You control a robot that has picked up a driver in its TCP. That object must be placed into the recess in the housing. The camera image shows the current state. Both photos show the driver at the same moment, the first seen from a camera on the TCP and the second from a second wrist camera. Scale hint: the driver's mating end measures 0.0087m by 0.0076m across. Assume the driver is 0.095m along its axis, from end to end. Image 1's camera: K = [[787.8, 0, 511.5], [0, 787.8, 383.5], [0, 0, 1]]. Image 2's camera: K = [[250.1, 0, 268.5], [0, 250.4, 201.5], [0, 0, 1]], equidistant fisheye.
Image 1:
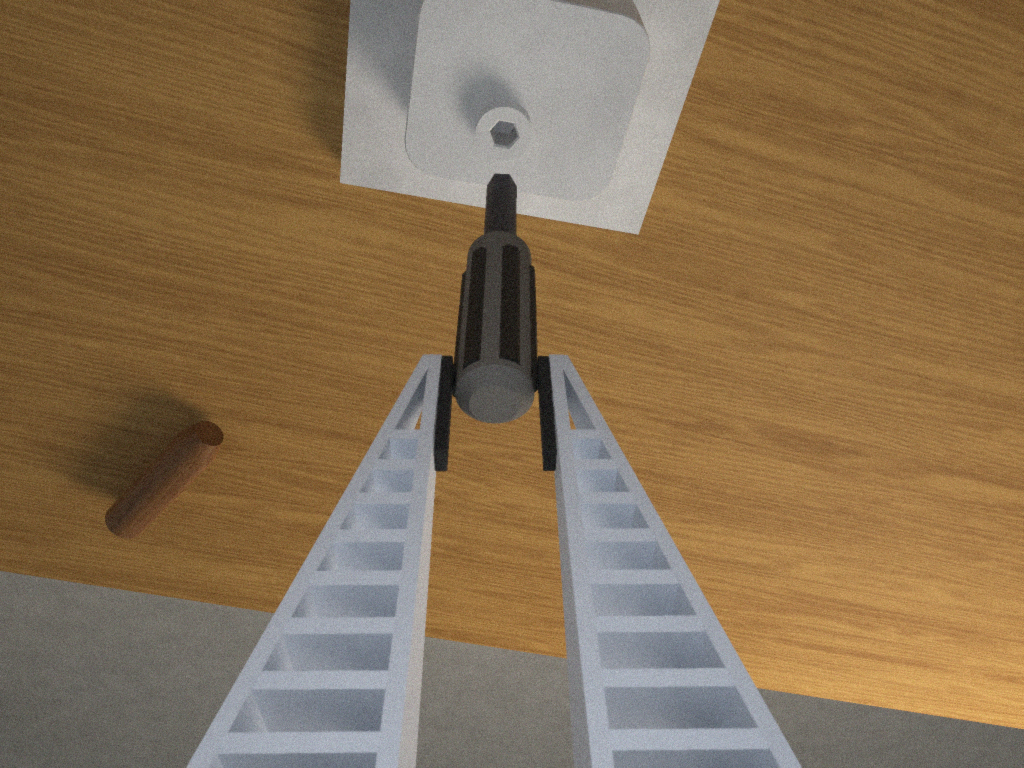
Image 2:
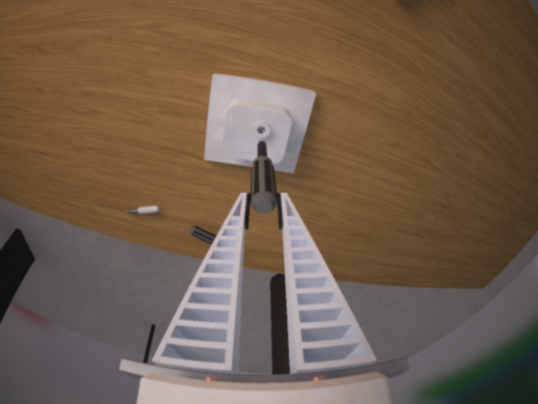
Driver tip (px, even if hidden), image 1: (501, 184)
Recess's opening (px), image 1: (503, 134)
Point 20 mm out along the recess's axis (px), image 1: (503, 162)
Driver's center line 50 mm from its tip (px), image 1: (498, 281)
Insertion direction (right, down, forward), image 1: [-0.01, -0.66, 0.75]
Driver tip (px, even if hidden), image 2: (261, 144)
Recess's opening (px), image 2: (261, 130)
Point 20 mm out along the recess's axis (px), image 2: (261, 137)
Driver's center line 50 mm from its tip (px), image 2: (262, 170)
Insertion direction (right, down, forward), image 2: [-0.02, -0.61, 0.79]
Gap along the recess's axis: 35.6 mm
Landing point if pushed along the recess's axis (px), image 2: (261, 130)
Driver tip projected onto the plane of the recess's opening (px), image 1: (502, 133)
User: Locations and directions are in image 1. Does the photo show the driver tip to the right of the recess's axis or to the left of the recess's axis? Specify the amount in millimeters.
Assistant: Left, 0.6 mm
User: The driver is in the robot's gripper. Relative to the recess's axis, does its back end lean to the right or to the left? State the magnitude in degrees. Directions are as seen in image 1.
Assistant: Left, 0.8 degrees
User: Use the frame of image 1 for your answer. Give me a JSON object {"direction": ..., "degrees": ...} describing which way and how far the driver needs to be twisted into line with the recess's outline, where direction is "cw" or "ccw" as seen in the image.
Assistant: {"direction": "cw", "degrees": 10.4}
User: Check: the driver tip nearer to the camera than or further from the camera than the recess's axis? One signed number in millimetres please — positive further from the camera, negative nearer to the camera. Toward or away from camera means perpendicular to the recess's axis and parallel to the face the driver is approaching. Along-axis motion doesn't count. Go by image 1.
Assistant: -0.4
